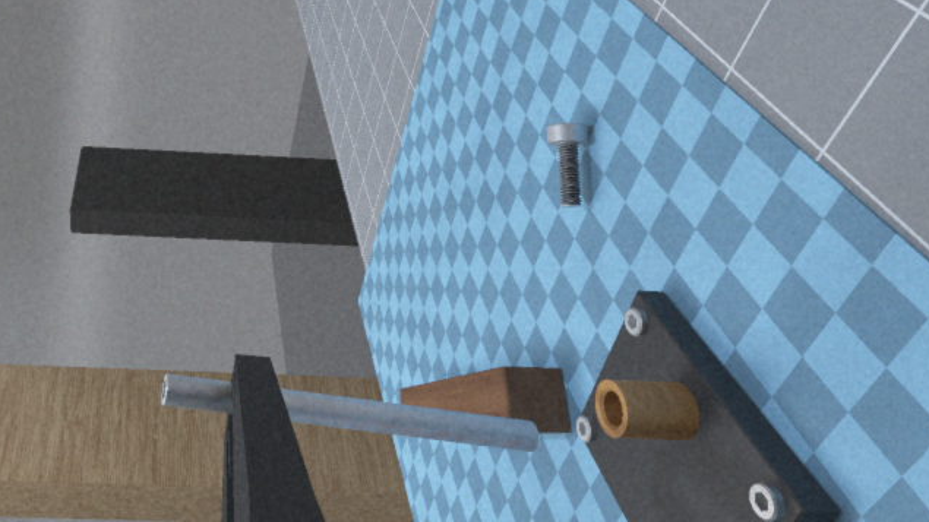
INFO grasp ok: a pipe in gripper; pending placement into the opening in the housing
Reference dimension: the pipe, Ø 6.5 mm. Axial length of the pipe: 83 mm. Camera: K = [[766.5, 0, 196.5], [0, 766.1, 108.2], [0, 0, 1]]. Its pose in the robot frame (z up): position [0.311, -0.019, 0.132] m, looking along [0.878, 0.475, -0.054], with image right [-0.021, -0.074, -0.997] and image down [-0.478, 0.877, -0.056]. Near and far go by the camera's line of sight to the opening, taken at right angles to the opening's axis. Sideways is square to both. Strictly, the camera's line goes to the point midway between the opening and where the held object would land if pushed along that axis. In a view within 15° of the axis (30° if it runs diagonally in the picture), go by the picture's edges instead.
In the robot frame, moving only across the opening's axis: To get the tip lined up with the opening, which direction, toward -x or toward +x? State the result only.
+x
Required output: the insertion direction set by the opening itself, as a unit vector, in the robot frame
[0.00, 0.00, -1.00]
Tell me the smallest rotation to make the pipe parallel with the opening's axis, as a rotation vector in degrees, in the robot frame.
[-7, 0, 0]
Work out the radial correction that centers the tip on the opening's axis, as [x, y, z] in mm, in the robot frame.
[5.0, -4.1, 0.0]
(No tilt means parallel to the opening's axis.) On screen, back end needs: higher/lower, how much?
Lower, 5°
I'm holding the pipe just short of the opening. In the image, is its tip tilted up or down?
Down
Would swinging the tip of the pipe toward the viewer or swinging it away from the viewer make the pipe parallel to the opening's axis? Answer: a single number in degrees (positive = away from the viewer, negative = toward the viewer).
-6
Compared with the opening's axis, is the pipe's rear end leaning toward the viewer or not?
Yes
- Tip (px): (530, 436)
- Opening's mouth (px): (610, 408)
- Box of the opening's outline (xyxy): [600, 390, 621, 426]
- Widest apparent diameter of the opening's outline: 37 px
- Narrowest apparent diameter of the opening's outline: 19 px
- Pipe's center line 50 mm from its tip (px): (315, 408)
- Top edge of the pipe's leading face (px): (529, 420)
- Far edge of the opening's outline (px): (601, 408)
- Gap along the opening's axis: 19.8 mm
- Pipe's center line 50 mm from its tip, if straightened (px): (309, 428)
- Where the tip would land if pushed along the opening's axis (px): (615, 439)
